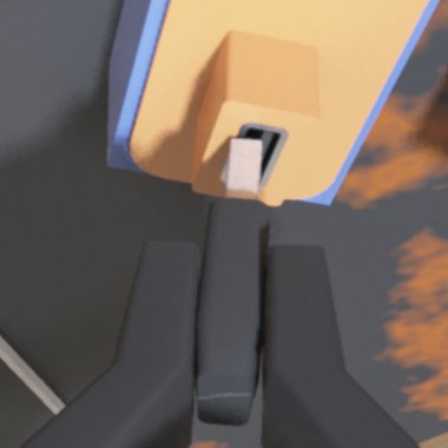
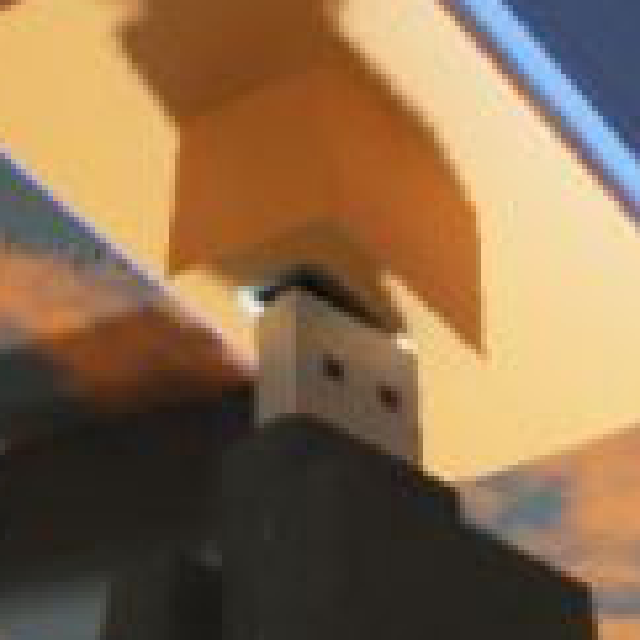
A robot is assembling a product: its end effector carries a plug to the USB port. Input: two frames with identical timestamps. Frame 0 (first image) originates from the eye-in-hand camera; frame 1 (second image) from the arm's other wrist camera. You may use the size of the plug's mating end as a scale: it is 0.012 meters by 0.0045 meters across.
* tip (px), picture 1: (245, 164)
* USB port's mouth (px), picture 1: (254, 156)
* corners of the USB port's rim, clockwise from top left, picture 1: (248, 126), (282, 132), (259, 184), (227, 178)
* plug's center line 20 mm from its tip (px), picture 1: (234, 284)
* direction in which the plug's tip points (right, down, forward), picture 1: [0.05, -0.65, 0.76]
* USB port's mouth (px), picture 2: (329, 327)
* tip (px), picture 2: (336, 333)
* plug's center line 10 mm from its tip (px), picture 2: (341, 448)
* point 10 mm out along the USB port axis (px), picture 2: (327, 443)
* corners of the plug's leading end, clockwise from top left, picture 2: (253, 313), (295, 284), (418, 351), (375, 379)
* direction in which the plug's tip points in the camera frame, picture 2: [-0.06, -0.68, 0.73]
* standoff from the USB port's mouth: 1.3 mm
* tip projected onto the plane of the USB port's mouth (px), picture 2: (337, 318)
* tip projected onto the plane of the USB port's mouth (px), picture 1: (245, 157)
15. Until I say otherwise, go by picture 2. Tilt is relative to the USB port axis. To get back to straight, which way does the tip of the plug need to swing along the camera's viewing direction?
Toward the camera
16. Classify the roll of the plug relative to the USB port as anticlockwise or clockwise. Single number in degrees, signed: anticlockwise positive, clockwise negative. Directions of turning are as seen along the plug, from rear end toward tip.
13
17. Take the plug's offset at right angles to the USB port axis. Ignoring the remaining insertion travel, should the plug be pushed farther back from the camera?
Yes.
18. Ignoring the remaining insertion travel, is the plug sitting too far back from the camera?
No.
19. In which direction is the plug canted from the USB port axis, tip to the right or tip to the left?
left
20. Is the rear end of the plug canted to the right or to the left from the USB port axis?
right
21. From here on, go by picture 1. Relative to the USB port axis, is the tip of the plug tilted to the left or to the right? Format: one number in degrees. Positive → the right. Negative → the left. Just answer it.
3
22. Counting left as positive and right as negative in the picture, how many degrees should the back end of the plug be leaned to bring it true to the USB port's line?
-3°
